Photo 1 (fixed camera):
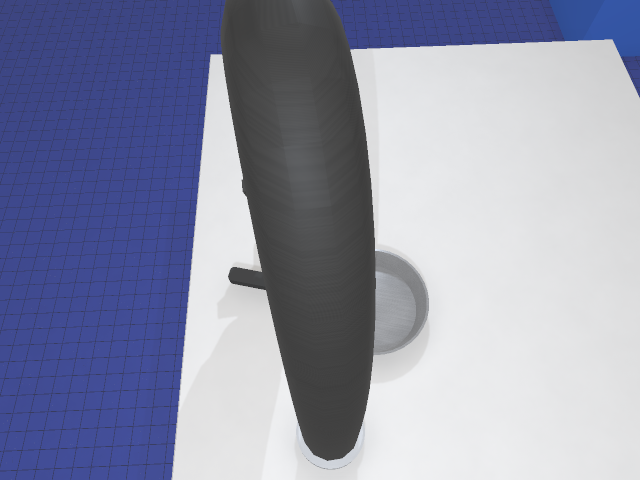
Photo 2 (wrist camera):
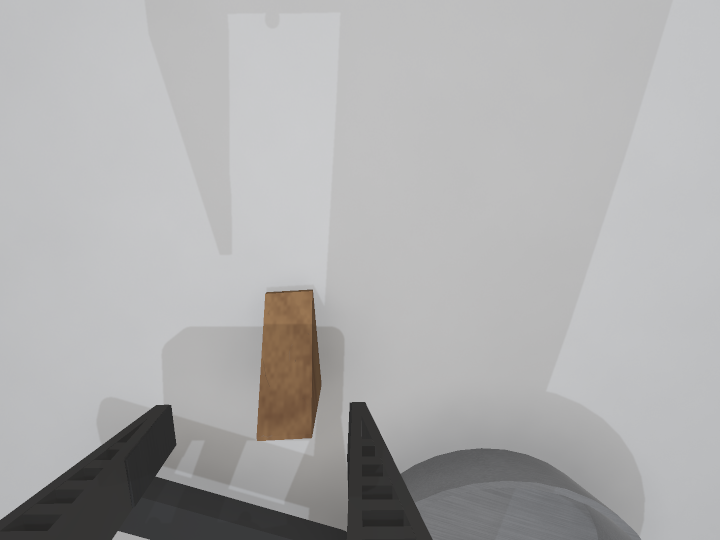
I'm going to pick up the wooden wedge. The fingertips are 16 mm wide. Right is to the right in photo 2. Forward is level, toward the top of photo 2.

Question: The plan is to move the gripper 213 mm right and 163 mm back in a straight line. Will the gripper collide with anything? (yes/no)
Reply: no
